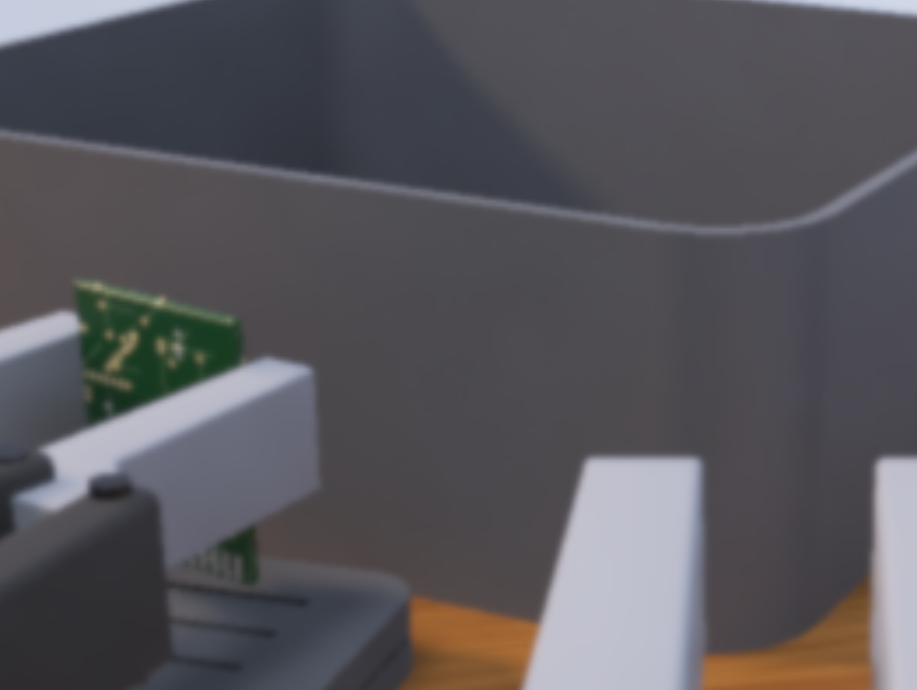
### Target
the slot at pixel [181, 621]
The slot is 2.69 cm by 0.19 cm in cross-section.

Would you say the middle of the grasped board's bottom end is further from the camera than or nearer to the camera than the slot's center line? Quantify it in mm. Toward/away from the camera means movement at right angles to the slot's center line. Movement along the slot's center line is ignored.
further, 4.6 mm

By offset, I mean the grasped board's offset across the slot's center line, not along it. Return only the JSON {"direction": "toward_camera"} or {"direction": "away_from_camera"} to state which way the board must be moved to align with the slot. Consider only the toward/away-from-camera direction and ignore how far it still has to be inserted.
{"direction": "toward_camera"}

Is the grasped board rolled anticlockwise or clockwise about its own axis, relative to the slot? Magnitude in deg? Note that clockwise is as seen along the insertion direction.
clockwise, 15°

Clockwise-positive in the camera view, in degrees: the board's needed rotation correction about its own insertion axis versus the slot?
-15°

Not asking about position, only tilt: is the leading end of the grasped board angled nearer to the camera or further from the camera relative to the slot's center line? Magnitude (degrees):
further, 2°

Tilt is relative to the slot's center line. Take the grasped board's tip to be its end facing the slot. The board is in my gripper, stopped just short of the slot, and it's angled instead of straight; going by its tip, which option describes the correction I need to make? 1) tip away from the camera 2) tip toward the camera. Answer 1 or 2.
2

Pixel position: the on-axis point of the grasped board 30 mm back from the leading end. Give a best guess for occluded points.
(160, 348)

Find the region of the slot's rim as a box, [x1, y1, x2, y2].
[86, 606, 278, 637]

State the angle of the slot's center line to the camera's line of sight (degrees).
65°

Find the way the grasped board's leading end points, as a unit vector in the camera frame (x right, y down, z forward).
[-0.03, 0.91, 0.42]

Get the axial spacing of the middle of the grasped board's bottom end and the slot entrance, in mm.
6.9 mm

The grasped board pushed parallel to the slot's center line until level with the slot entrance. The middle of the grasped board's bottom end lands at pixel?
(181, 607)

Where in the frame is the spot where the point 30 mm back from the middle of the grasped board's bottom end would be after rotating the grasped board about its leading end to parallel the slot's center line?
(159, 345)
